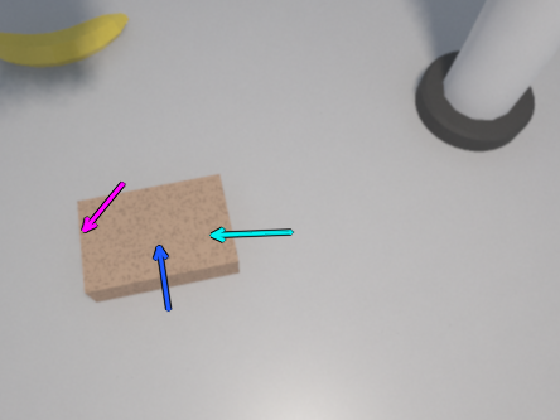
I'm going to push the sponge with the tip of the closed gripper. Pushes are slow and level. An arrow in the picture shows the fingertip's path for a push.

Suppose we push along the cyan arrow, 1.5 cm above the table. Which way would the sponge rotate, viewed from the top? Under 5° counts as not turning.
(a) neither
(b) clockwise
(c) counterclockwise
a
